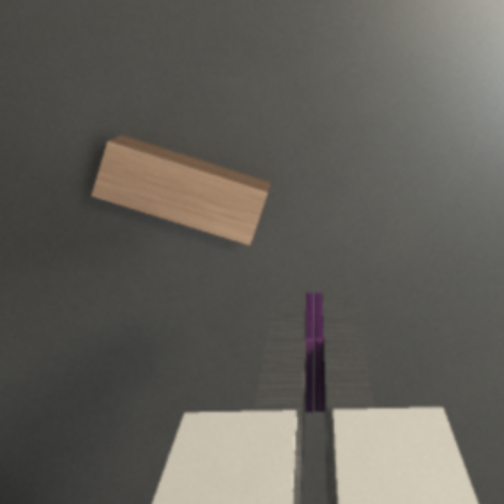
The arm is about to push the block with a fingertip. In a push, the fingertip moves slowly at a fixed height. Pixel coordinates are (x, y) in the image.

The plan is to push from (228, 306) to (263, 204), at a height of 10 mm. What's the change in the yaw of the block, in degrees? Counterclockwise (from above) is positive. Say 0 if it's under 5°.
31
